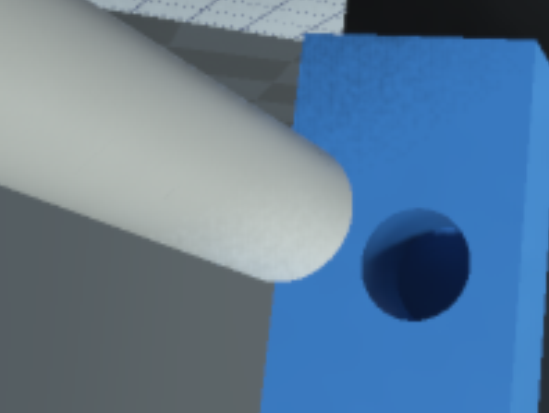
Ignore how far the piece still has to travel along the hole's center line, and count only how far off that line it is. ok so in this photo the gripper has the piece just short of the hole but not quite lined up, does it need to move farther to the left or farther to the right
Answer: farther to the right
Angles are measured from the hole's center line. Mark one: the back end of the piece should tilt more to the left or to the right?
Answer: right
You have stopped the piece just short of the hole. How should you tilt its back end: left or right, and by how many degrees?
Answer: Right, 4°
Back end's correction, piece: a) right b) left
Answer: a
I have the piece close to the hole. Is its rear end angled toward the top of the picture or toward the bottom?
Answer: Top
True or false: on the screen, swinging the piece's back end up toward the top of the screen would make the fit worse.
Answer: True
